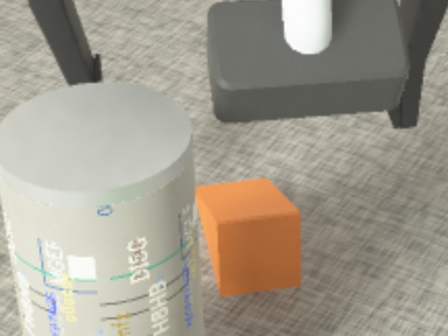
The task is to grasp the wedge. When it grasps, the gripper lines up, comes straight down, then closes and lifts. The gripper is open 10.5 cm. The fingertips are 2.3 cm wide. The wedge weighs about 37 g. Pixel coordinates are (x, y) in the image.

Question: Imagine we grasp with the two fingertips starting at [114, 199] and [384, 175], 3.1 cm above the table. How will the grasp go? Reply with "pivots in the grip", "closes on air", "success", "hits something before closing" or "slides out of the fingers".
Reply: closes on air
